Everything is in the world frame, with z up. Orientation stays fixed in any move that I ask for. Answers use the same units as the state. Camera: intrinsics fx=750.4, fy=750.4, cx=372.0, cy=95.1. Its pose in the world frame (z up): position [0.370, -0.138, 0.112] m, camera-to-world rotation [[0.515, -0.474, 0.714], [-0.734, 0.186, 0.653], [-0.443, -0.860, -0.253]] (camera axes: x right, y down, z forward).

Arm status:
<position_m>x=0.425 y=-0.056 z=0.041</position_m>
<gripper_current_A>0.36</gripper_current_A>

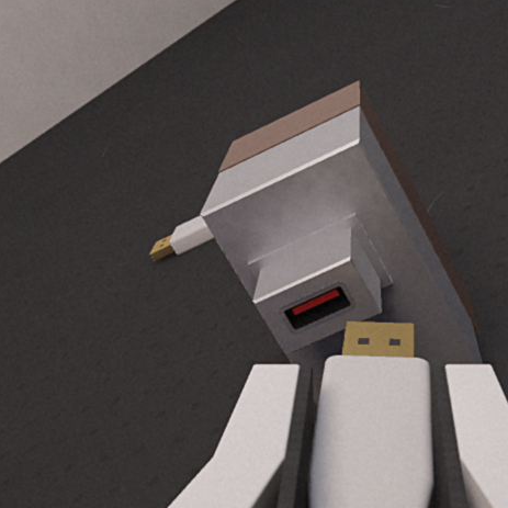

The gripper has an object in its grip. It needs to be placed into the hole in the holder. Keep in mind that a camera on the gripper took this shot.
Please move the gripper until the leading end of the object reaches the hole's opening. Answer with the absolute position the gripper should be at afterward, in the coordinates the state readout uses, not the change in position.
x=0.428 y=-0.040 z=0.044
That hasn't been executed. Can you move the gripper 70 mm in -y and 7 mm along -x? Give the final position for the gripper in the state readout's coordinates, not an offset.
x=0.418 y=-0.126 z=0.041
